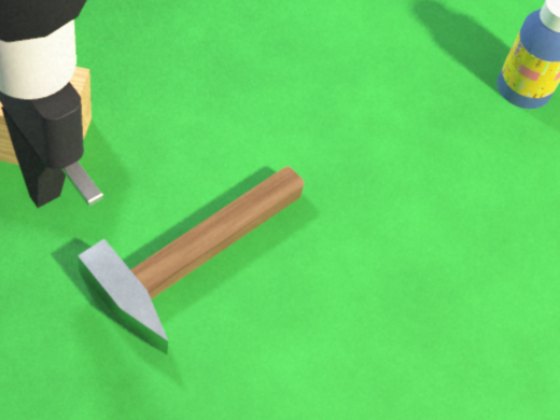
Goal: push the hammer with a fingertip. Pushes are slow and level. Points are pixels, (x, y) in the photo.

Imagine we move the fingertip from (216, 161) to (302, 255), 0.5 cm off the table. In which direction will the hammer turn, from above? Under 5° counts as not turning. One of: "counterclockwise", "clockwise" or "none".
clockwise
